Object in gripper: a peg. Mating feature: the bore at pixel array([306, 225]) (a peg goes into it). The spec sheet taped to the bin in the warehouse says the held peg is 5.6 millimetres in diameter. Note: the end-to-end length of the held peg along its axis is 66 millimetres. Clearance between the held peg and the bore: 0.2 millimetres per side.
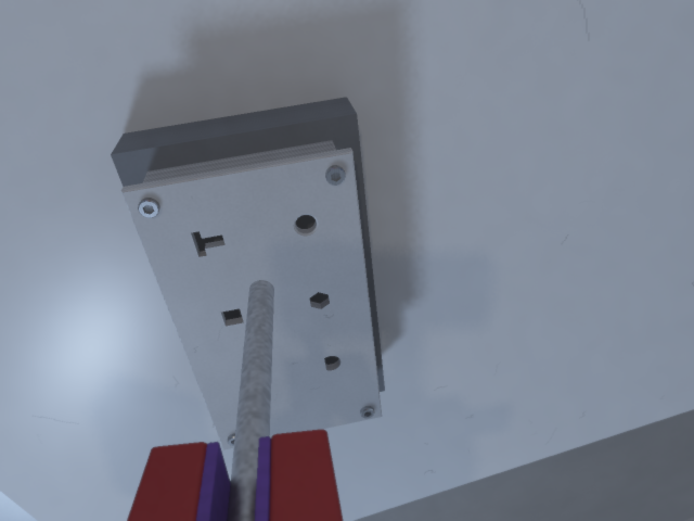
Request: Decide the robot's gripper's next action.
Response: Swing the peg's rear end 4 degrees right, pivoting on its tip. Move the peg 13 mm right and 2 mm to the far side. Then slide it straight in.
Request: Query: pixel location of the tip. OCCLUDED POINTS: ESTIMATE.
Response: (261,288)
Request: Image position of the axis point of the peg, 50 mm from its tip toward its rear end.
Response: (248,500)
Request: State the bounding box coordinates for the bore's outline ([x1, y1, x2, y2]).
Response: [295, 215, 316, 234]
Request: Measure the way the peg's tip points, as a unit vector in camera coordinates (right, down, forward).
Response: [-0.09, -0.55, 0.83]
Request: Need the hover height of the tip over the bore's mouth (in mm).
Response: 31 mm
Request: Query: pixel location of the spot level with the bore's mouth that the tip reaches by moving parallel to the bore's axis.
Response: (259,222)
